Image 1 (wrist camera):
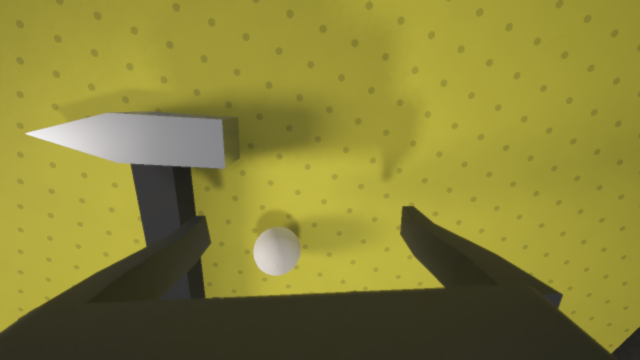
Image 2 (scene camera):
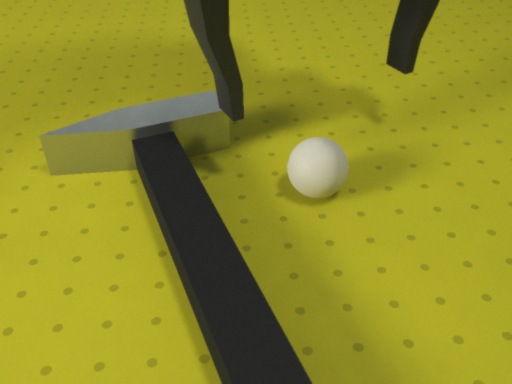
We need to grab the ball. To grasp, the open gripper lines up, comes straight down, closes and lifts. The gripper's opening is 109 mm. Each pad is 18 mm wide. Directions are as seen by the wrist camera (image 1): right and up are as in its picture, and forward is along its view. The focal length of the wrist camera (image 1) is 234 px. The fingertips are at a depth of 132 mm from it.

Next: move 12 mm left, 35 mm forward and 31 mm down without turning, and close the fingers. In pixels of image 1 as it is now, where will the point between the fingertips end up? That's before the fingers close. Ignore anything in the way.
(291, 258)

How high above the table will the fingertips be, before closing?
20 mm

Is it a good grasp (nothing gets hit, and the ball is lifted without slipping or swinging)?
Yes

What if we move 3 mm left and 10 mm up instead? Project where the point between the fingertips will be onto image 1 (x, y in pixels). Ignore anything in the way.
(299, 207)
